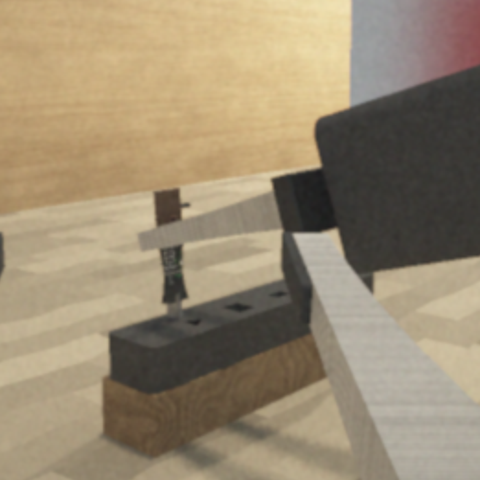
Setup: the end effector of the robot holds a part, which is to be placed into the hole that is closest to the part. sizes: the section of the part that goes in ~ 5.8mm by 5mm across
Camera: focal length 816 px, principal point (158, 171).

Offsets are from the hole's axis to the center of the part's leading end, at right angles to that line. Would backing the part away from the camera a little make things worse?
Yes
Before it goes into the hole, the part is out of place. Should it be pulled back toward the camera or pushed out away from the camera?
Pulled back
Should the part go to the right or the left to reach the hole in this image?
The right
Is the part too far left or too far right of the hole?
left
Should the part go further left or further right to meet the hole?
right
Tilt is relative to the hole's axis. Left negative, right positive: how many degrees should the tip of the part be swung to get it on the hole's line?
-4°
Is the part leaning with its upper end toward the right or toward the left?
Its upper end is leaning toward the left.
